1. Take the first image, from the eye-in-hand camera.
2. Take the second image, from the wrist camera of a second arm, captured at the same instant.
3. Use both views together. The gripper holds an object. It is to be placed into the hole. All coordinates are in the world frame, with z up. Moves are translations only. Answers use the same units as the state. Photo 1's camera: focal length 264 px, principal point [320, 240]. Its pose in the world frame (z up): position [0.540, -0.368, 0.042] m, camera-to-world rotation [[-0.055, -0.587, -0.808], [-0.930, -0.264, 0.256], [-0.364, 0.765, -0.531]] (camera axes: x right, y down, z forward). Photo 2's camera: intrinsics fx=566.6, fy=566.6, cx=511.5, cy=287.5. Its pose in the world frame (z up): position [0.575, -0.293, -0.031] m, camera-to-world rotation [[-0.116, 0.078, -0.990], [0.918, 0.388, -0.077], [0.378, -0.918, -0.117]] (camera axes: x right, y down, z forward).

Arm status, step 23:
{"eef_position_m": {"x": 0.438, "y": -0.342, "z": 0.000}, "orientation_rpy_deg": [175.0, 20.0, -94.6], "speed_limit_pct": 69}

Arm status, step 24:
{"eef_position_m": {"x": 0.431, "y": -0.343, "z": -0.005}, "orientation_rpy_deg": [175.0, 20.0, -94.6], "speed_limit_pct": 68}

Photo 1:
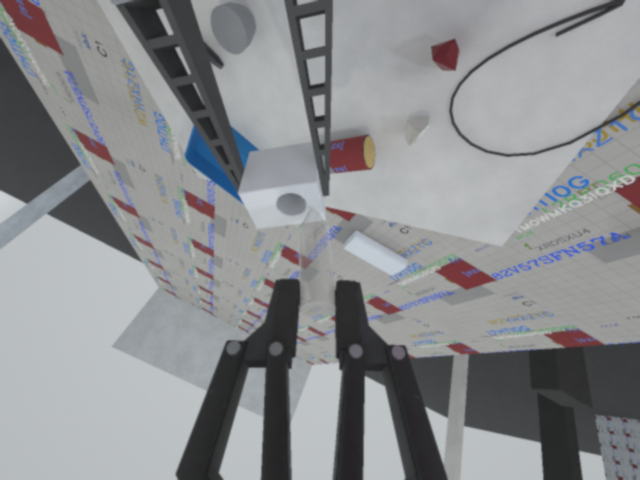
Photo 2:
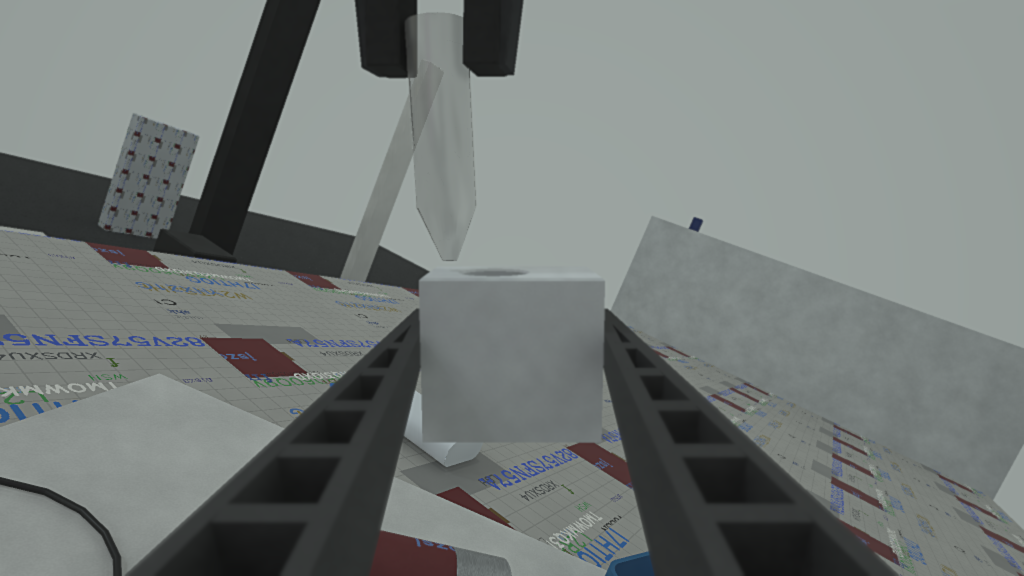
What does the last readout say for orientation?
[175.0, 20.0, -94.6]
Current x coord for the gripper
0.431 m
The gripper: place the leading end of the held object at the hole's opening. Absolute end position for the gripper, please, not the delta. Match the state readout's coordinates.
{"x": 0.433, "y": -0.331, "z": -0.003}
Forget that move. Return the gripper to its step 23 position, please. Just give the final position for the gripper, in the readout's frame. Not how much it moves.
{"x": 0.438, "y": -0.342, "z": 0.000}
